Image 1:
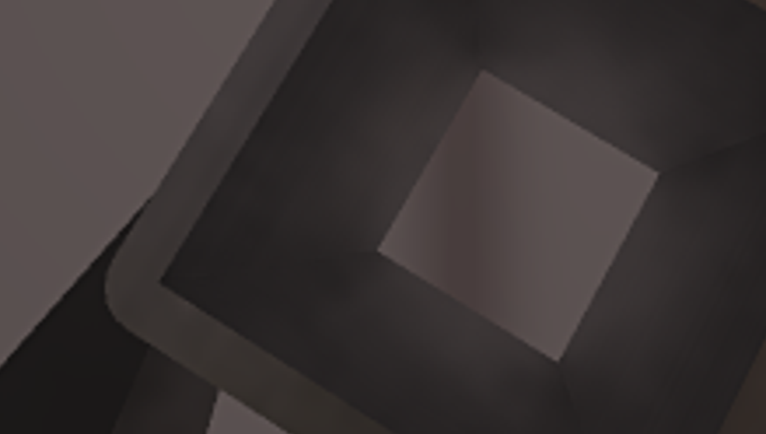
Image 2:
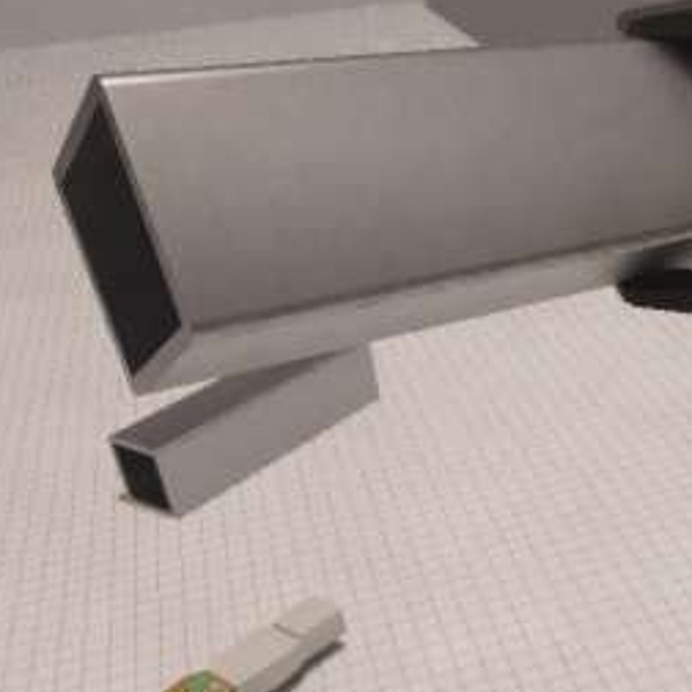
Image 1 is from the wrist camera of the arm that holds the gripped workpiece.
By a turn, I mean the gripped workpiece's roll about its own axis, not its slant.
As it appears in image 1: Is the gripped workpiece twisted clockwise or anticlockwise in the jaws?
clockwise
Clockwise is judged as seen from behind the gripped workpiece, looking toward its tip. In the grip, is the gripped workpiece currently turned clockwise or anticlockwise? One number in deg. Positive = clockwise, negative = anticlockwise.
31
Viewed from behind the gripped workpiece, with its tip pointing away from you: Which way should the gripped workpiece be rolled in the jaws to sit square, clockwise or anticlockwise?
anticlockwise
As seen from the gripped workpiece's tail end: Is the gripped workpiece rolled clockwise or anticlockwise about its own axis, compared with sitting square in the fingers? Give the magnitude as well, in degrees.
31° clockwise
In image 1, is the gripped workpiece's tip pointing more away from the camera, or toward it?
away
